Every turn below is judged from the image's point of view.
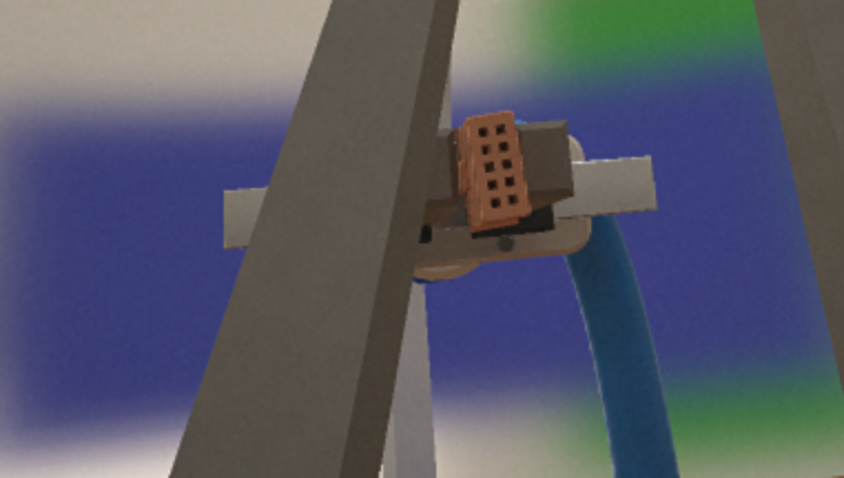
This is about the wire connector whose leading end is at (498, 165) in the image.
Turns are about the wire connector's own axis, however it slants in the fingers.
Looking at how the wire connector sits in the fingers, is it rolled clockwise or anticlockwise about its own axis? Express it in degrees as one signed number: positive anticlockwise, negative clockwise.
5.2
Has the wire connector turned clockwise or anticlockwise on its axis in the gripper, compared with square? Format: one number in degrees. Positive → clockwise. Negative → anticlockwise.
-5.2
